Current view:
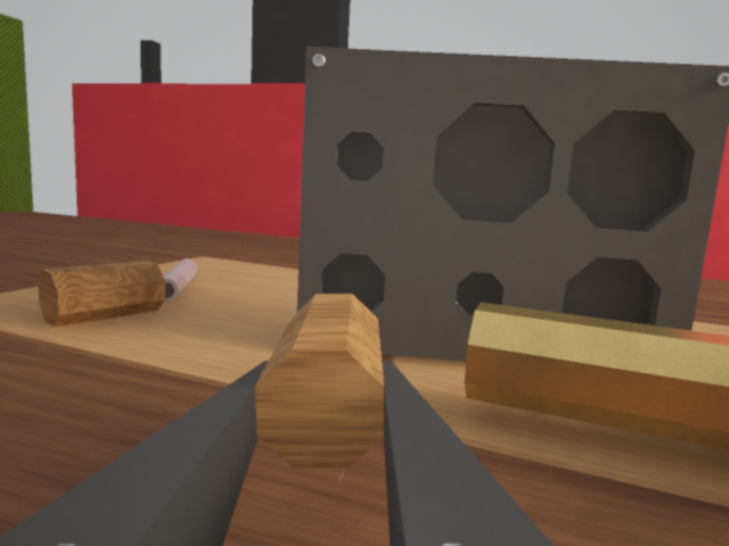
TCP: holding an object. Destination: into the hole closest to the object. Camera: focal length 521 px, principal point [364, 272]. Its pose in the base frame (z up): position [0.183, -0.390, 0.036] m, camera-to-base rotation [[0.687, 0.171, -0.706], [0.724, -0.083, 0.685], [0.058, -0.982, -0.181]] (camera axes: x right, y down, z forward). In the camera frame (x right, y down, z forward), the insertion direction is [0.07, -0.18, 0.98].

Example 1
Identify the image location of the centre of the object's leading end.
[334, 335]
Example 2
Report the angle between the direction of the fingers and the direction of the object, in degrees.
0
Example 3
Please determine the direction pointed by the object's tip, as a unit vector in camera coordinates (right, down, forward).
[0.00, -0.18, 0.98]
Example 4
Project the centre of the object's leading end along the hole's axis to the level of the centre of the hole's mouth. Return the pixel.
[353, 289]
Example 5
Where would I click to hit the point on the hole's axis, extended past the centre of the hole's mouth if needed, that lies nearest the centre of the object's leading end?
[332, 330]
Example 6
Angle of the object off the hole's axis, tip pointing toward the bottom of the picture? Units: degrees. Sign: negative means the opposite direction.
0
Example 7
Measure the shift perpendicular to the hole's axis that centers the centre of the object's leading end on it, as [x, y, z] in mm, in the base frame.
[-0.5, -0.4, 1.7]
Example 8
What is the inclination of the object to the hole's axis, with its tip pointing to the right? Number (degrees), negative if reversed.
-4
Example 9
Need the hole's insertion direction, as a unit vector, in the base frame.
[-0.68, 0.73, 0.00]
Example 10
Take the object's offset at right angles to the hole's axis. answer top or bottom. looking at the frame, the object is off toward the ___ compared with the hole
bottom
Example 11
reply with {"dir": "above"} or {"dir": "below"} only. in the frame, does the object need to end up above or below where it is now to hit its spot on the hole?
{"dir": "above"}
